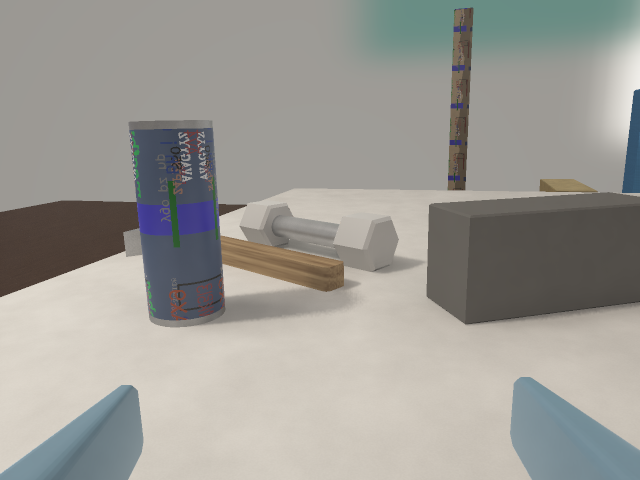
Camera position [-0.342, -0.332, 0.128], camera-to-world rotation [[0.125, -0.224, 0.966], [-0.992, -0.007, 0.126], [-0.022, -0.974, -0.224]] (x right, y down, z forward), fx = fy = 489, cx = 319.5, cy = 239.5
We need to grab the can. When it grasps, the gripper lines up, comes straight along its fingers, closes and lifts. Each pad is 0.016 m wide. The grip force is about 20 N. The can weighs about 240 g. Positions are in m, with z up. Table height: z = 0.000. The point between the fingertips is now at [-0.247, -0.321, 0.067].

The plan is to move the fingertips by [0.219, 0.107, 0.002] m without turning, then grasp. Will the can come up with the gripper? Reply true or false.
false

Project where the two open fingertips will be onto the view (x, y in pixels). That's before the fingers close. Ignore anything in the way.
[145, 220] and [265, 217]

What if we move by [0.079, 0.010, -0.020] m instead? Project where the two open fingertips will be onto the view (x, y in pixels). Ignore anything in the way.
[220, 344] and [430, 340]

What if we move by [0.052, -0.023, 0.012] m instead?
[286, 288] and [547, 283]

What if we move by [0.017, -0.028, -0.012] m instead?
[282, 425] and [605, 419]

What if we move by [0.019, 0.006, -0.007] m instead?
[155, 396] and [467, 390]

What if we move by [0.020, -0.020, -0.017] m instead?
[257, 437] and [570, 431]
